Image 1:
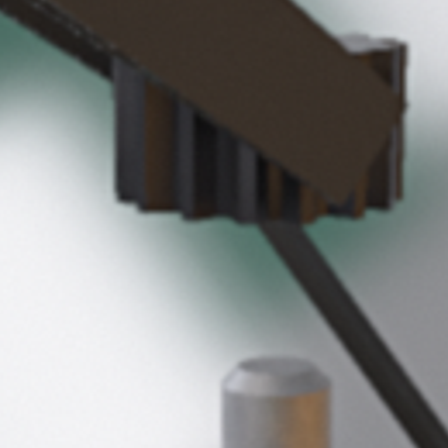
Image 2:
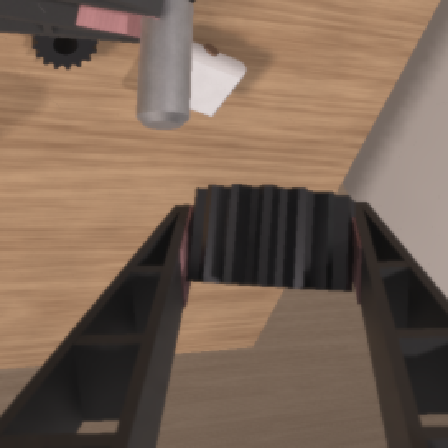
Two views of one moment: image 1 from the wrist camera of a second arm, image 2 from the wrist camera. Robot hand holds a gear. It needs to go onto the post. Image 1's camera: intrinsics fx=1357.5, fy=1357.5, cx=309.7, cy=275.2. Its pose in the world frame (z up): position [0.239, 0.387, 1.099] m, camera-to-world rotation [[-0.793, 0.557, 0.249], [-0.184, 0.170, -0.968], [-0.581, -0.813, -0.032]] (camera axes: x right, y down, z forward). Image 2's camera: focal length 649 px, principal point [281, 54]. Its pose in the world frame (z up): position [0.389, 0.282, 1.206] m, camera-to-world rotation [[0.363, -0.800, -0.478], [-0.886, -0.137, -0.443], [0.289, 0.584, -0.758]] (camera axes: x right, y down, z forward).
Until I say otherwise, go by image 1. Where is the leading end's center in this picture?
[258, 195]
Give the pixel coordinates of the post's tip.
[276, 365]
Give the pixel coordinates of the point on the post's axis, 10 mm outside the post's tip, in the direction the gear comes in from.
[276, 281]
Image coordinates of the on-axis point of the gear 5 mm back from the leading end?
[258, 158]
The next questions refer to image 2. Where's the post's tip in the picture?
[162, 125]
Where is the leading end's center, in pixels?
[274, 196]
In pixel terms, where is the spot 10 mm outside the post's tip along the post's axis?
[160, 166]
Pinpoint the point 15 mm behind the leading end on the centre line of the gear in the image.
[270, 260]
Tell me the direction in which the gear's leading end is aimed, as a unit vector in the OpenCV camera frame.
[0.06, -0.94, 0.33]
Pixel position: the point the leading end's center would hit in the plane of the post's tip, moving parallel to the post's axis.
[273, 128]
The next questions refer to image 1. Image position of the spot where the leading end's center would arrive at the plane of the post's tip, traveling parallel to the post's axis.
[259, 317]
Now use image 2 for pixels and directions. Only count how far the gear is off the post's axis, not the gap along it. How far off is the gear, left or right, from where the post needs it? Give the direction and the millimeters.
27.5 mm right
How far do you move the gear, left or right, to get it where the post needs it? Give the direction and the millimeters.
27.5 mm left
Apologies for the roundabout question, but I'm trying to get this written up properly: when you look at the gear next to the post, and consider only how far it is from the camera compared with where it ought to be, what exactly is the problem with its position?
It's too far from the camera
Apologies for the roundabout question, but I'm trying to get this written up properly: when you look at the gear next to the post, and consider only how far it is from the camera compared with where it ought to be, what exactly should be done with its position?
Move it closer to the camera
